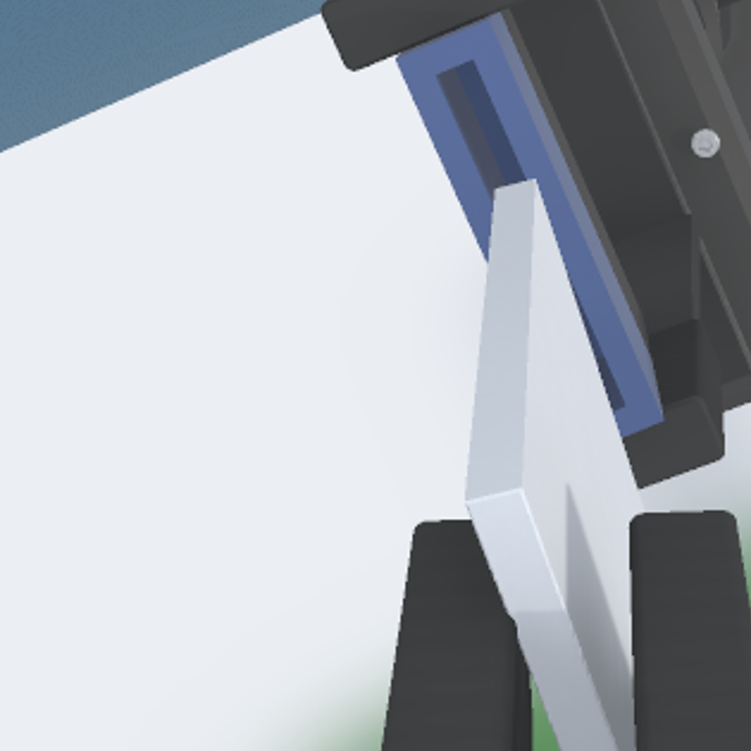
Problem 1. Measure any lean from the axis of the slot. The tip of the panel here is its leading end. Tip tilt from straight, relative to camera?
13° toward the camera.

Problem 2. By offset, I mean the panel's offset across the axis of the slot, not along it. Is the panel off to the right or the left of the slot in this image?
The right

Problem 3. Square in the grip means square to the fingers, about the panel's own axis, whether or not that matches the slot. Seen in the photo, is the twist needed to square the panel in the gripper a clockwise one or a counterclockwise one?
It's a clockwise twist.

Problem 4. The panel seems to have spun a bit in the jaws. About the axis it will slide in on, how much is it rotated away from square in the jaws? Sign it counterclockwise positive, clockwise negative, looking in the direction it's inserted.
14°

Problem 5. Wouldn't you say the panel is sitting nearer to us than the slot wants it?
No

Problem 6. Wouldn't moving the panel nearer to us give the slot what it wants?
Yes

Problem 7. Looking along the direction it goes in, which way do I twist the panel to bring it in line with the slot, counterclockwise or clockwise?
Twist it 7° counterclockwise.

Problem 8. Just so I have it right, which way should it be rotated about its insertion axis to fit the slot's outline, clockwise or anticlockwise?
Anticlockwise
